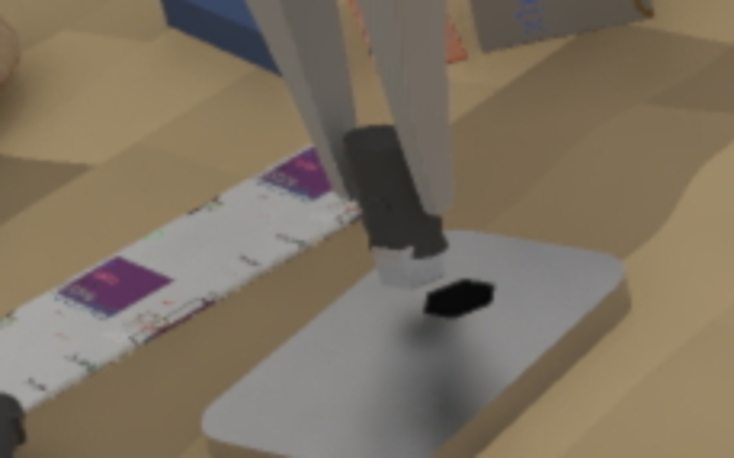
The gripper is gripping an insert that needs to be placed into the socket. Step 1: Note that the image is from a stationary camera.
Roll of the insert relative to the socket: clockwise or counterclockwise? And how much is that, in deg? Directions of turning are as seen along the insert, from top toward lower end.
0°
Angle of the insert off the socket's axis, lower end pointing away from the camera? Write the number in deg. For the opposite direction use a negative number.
-1
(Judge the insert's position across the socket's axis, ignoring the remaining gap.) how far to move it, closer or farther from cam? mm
closer, 3.2 mm
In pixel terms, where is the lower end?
x=415, y=273
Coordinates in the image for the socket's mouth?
x=459, y=298
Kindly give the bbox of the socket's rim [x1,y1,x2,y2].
[425, 280, 493, 317]
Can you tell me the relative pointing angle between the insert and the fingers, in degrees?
1
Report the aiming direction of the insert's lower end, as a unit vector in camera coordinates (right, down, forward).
[0.21, 0.91, 0.35]
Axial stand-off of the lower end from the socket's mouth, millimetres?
6.5 mm
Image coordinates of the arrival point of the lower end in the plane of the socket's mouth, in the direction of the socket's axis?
x=421, y=299
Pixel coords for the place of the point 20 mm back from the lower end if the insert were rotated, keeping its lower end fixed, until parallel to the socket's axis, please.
x=395, y=189
